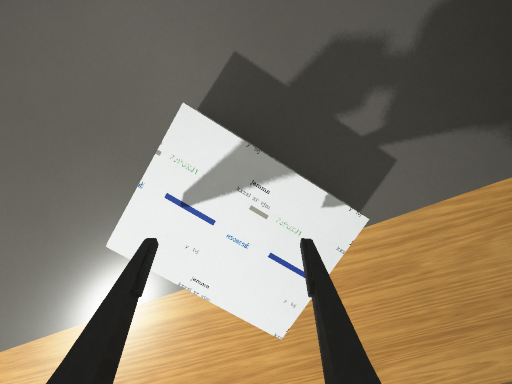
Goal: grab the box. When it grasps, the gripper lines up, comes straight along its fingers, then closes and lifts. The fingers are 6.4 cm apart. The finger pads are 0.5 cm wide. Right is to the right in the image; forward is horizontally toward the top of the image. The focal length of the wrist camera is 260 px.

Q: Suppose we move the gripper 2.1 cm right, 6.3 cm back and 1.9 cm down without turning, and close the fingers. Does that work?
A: No.

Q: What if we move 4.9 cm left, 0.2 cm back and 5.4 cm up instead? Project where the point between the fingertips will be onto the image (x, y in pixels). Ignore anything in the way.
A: [13, 333]

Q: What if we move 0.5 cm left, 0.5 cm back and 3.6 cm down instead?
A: [226, 225]

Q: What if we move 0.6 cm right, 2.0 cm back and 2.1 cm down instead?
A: [243, 260]

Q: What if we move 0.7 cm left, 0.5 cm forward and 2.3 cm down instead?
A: [219, 214]

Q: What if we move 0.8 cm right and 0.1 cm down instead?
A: [246, 240]

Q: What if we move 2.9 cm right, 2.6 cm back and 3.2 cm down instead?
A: [284, 260]
